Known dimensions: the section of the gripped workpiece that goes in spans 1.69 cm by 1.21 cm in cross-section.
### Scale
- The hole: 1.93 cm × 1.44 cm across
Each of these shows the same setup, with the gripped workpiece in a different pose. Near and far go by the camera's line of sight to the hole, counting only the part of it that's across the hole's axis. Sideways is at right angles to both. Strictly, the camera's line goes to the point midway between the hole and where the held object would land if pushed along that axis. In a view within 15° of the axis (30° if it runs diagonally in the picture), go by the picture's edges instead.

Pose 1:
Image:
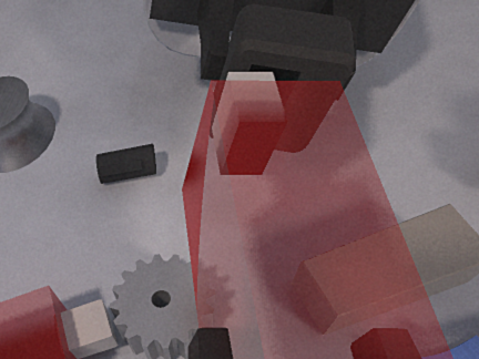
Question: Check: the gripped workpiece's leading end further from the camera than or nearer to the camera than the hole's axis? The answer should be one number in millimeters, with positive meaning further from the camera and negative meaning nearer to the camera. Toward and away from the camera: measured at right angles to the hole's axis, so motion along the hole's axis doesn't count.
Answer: -7
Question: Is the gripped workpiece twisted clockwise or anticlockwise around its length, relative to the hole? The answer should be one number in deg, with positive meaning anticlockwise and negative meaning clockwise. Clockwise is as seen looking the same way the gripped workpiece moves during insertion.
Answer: 1.8
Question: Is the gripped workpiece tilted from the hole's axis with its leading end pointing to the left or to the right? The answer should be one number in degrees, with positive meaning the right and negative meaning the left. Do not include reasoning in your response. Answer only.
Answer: -10.8
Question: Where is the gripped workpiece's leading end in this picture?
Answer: (239, 100)
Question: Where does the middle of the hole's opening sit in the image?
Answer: (262, 99)

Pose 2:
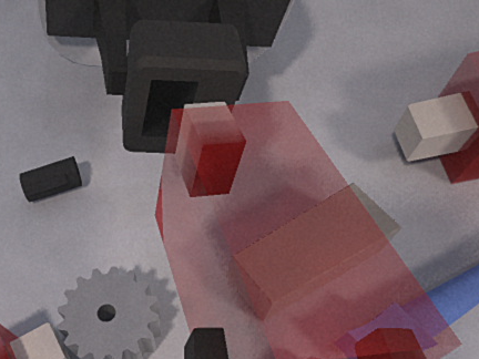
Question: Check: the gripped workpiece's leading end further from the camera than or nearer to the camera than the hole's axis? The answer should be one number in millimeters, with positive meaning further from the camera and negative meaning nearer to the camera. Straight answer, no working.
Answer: 3
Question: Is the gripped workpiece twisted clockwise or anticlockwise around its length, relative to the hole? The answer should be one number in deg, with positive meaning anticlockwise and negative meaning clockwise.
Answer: 2.6
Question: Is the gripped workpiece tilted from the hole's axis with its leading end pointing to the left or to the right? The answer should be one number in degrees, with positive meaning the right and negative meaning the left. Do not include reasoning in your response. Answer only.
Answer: -9.0
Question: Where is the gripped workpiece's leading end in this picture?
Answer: (197, 129)
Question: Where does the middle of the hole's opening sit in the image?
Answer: (168, 110)

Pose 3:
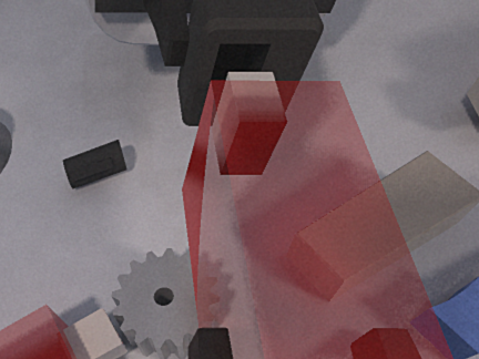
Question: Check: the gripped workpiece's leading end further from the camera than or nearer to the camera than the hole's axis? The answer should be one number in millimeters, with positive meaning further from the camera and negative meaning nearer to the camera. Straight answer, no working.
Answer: 0
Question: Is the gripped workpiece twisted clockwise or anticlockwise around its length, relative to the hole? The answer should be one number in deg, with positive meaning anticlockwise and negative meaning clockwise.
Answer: 0.0
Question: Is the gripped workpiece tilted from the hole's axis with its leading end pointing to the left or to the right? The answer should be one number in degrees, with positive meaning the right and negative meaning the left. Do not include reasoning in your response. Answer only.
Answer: 0.0
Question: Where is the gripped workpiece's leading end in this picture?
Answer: (239, 100)
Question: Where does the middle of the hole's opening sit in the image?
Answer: (234, 78)

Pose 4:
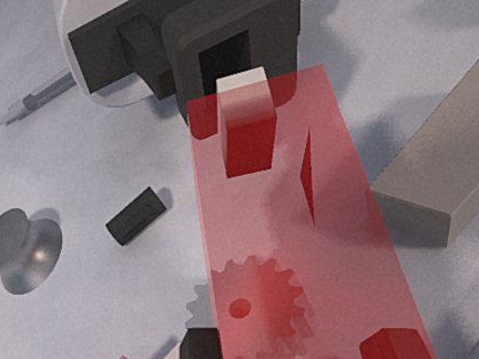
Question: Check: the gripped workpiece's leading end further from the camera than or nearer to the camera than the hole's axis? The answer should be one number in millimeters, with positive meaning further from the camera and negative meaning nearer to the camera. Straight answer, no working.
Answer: 3
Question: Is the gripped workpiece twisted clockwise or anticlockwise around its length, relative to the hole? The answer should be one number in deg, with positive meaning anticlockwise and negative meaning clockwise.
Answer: -4.2
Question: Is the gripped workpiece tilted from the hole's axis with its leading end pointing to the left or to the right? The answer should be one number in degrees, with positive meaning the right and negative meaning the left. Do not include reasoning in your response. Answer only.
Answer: 13.4
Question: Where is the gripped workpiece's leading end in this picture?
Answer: (238, 100)
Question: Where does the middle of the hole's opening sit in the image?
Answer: (226, 76)
